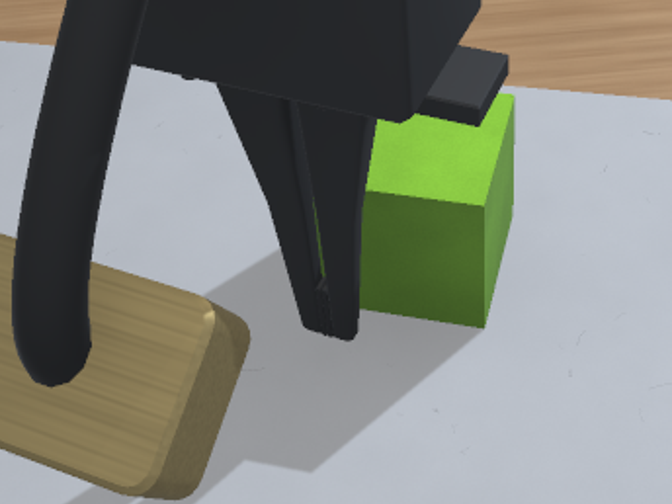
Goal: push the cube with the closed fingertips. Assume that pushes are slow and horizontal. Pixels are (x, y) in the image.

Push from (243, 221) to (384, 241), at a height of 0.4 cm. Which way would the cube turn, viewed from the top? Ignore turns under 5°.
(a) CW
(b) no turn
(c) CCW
b

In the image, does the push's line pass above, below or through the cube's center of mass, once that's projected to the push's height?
Through it

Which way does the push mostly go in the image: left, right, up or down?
right
